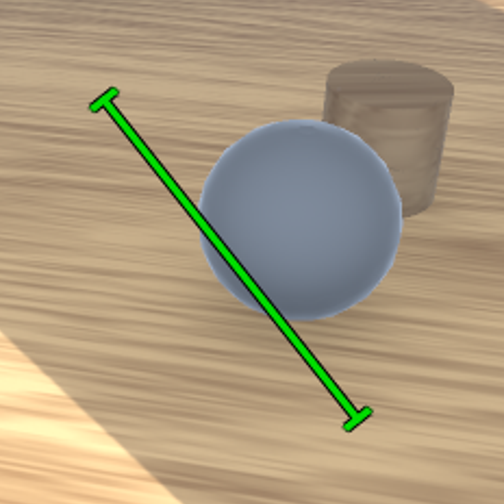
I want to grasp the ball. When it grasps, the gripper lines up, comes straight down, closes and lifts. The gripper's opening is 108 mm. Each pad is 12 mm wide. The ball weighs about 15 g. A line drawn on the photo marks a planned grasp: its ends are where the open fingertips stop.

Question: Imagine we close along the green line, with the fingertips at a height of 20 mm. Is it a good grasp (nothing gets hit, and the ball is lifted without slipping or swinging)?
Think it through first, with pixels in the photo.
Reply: Open fingertips: (103, 99) and (357, 419)
Way in: clear.
The fingers overlap it by 12 mm from their tips.
They meet a corner or a slope.
That's too steep for friction to hold.
Answer: No
